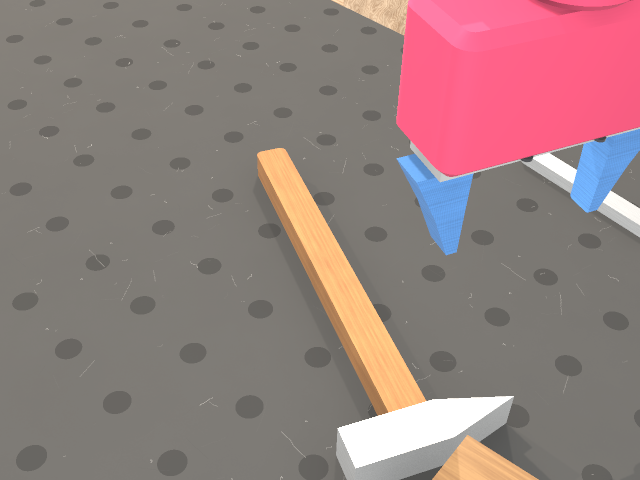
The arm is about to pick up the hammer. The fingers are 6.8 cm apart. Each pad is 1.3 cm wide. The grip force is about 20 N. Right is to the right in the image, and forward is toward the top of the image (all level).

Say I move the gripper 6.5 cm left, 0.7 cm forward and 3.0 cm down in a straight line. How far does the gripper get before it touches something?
All the way
